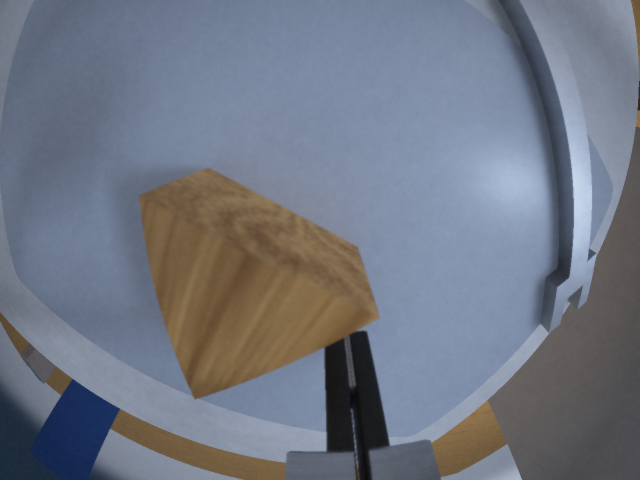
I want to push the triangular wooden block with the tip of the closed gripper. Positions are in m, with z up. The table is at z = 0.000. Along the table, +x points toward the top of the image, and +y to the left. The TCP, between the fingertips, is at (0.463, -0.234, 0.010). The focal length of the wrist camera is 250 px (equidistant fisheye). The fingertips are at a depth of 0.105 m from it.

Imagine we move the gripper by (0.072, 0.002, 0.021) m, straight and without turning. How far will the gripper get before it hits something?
About 0.025 m

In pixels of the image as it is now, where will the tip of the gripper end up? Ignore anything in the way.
(360, 193)
